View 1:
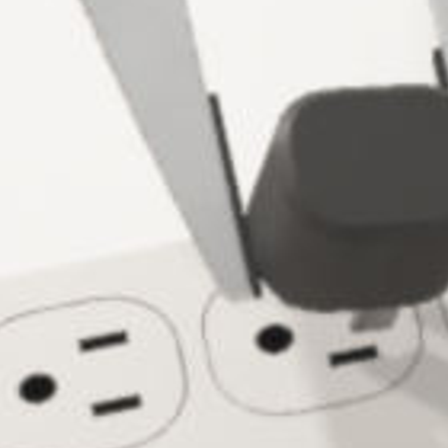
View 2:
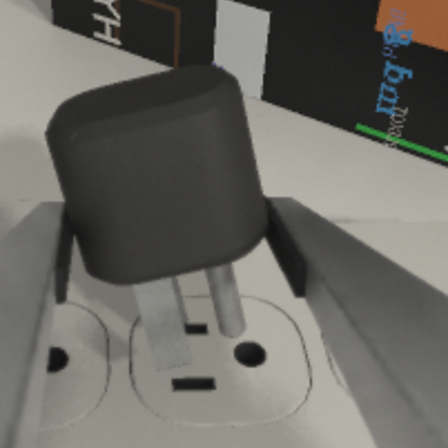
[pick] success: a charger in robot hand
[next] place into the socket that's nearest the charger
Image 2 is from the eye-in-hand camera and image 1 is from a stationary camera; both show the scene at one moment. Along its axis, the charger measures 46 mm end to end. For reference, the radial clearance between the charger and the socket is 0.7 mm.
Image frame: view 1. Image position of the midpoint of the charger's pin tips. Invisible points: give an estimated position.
(329, 292)
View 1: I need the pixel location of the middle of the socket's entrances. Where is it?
(312, 331)
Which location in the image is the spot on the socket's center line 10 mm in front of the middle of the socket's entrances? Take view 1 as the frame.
(304, 289)
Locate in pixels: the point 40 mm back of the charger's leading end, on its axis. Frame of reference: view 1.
(380, 175)
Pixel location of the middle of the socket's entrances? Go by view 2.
(218, 355)
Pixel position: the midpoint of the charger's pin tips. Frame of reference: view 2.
(201, 338)
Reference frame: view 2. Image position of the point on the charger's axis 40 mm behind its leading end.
(147, 128)
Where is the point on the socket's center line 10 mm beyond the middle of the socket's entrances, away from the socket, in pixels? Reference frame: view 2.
(221, 317)
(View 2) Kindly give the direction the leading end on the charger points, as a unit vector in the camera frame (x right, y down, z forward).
[0.24, 0.91, 0.33]
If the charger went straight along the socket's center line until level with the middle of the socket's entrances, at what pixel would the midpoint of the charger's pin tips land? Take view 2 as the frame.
(199, 362)
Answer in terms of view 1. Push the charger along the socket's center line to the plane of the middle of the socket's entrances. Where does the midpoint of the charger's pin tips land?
(333, 318)
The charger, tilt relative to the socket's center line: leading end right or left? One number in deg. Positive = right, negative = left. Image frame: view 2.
16
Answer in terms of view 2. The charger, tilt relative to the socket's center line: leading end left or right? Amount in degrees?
Right, 16°
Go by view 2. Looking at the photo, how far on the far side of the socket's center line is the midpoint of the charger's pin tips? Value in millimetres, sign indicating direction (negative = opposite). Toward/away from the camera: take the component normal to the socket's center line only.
-2.2
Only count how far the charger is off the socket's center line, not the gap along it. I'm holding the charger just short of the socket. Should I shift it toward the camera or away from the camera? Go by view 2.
I should shift it away from the camera.
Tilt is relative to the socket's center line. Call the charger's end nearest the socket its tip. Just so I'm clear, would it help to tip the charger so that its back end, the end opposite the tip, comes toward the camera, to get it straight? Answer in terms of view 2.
Yes
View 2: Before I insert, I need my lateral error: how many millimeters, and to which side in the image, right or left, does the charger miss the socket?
3.3 mm, left
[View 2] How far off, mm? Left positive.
3.3 mm
